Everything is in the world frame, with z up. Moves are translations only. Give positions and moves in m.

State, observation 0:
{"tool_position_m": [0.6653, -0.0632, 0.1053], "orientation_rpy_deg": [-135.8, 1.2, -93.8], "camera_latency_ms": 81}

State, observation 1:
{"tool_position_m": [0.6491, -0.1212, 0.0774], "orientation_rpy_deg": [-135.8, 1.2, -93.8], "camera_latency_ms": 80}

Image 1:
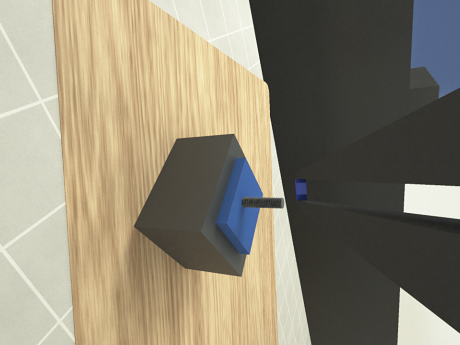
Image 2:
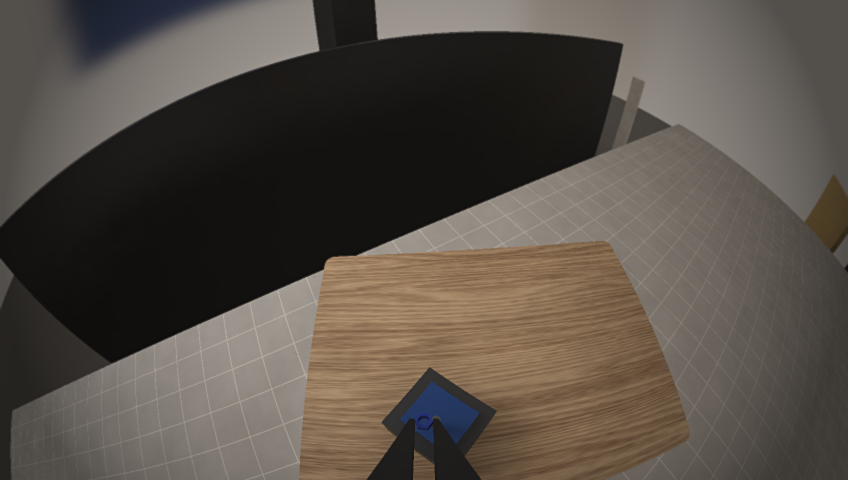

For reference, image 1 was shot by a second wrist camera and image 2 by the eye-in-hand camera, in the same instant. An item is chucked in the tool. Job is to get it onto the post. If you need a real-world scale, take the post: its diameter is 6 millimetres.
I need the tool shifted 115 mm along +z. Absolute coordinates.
[0.6491, -0.1212, 0.1924]
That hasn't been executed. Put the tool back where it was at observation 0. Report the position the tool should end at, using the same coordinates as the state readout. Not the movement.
[0.6653, -0.0632, 0.1053]
